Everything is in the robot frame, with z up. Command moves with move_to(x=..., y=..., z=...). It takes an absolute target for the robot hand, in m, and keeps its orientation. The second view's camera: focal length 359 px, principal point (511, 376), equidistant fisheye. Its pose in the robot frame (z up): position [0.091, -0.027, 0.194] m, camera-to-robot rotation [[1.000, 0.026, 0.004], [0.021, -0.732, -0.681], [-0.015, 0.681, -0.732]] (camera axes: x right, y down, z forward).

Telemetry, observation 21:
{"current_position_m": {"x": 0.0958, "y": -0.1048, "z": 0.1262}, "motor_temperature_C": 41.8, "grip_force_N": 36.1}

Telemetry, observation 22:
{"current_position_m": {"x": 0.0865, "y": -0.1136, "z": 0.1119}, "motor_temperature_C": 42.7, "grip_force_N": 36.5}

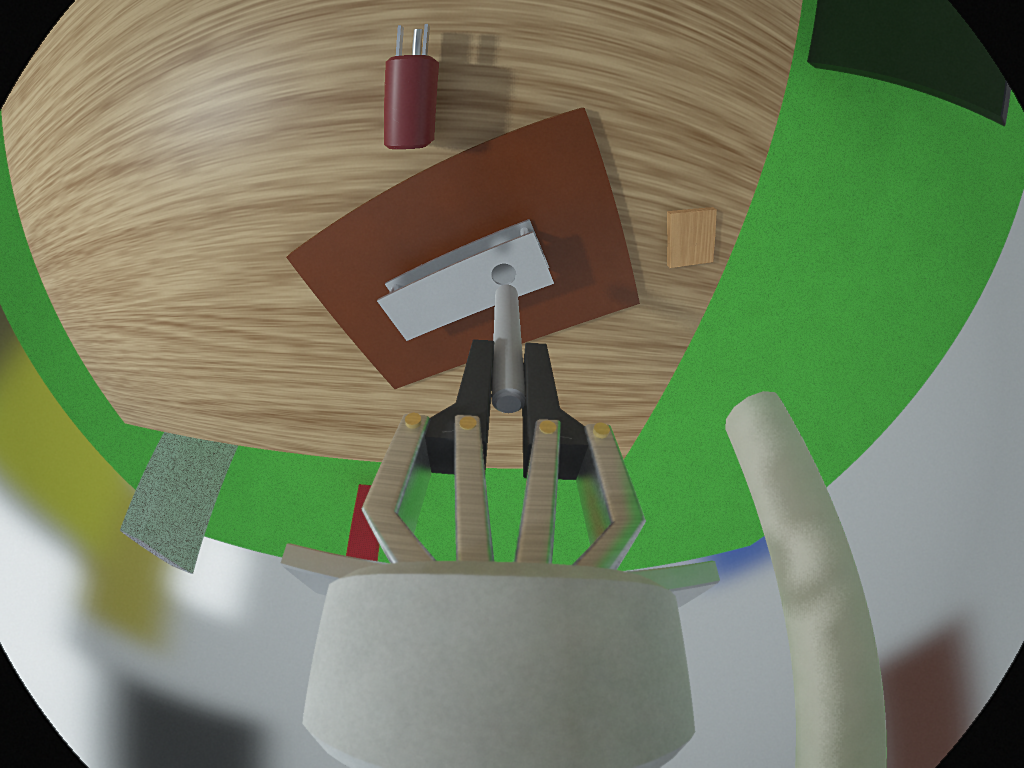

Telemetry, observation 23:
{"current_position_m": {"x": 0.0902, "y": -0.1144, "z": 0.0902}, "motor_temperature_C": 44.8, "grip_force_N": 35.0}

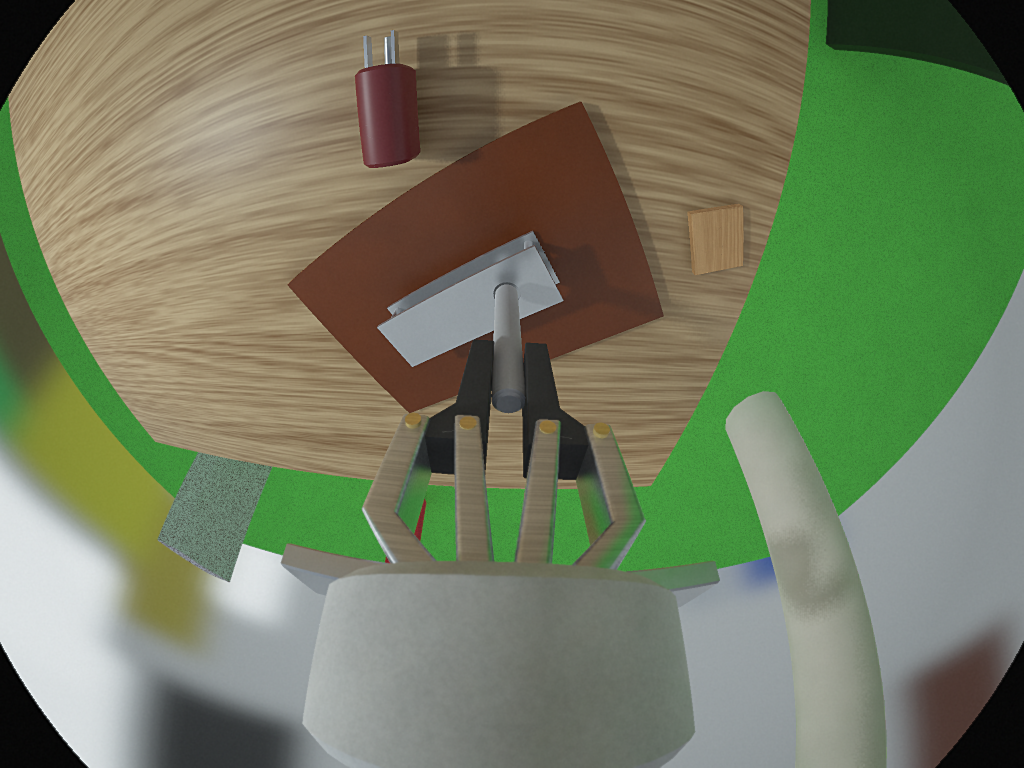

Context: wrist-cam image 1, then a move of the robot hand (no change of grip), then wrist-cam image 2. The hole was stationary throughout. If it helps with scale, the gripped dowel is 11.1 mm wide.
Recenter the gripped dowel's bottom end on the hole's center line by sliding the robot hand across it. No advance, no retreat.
move_to(x=0.0903, y=-0.1189, z=0.0902)
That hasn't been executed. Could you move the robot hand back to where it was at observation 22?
move_to(x=0.0865, y=-0.1136, z=0.1119)
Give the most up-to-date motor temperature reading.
44.8 C
